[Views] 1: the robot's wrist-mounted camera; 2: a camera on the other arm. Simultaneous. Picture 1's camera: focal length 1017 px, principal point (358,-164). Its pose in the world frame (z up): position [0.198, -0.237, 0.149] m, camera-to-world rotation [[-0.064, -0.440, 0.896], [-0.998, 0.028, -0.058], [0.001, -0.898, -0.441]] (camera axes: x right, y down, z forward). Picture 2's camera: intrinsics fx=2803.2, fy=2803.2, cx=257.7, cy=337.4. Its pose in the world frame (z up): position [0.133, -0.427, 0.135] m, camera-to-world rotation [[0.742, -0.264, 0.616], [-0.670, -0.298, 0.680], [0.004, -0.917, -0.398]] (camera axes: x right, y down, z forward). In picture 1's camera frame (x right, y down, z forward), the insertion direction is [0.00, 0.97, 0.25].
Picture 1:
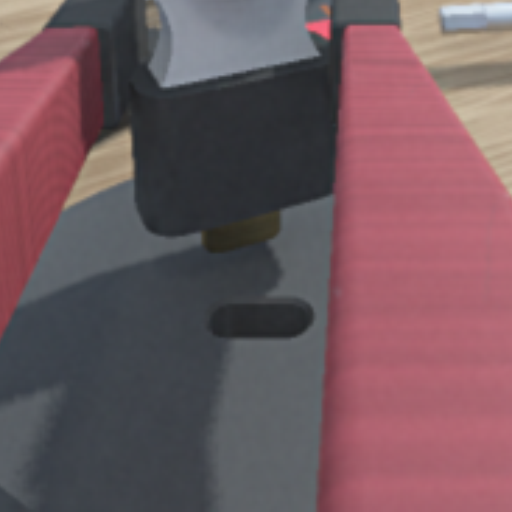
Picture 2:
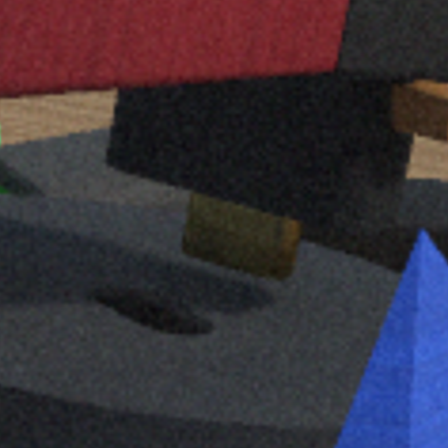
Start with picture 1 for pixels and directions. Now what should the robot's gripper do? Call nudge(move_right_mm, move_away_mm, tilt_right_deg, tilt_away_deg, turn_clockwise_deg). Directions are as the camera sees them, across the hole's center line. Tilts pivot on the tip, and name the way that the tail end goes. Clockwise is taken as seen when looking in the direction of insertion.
nudge(2.2, -13.7, 0, -2, 26)
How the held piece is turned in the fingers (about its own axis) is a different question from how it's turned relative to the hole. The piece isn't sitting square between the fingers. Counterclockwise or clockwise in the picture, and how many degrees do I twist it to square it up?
Clockwise, 26°
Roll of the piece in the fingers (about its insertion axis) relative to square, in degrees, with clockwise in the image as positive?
-26°
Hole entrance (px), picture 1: (259,316)
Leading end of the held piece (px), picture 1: (241,237)
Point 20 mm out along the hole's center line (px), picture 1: (255,190)
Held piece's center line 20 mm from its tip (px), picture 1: (237,115)
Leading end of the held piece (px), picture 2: (236,264)
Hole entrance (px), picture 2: (151,310)
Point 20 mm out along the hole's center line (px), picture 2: (182,115)
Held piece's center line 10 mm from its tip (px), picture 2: (253,170)
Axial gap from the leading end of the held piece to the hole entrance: 3.1 mm
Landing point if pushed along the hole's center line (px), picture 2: (231,292)
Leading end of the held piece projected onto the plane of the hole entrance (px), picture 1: (242,254)
